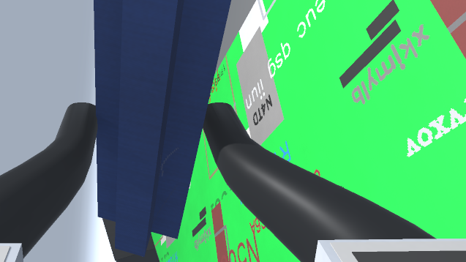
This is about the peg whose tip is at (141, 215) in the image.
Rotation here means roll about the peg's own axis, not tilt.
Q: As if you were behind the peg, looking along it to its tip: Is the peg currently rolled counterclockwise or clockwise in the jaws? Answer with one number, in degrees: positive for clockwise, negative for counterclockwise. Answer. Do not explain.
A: +16
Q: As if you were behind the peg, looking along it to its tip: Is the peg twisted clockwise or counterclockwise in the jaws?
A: Clockwise
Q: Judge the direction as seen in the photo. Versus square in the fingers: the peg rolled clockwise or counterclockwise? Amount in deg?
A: Clockwise, 16°
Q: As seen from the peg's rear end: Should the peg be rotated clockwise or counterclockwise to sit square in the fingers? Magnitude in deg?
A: Counterclockwise, 16°
